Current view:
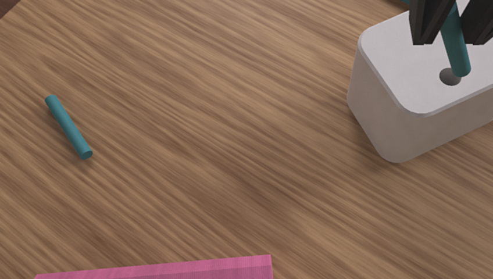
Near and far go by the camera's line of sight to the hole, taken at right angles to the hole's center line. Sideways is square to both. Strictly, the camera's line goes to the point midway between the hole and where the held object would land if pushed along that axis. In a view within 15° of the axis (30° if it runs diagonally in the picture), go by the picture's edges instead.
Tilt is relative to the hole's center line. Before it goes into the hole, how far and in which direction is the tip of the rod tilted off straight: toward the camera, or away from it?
16° away from the camera

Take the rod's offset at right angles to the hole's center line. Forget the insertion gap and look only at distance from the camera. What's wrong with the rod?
Too close to the camera.

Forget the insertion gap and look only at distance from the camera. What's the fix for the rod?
Move it away from the camera.

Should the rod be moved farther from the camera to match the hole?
Yes

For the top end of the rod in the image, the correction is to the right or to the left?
right

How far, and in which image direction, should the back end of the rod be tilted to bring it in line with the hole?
18° to the right

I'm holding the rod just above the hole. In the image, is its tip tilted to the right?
Yes
